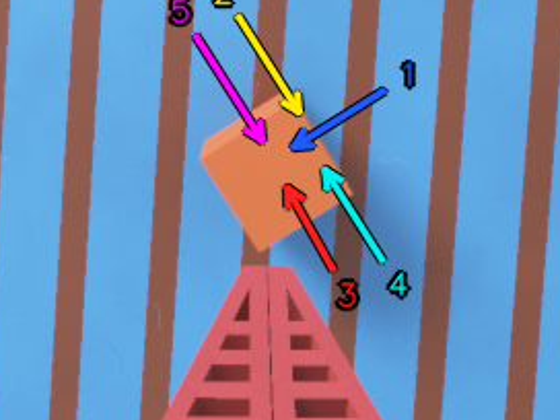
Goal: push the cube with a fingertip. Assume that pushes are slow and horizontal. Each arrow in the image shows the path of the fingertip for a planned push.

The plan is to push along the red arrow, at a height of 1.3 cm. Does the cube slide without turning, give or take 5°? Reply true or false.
true
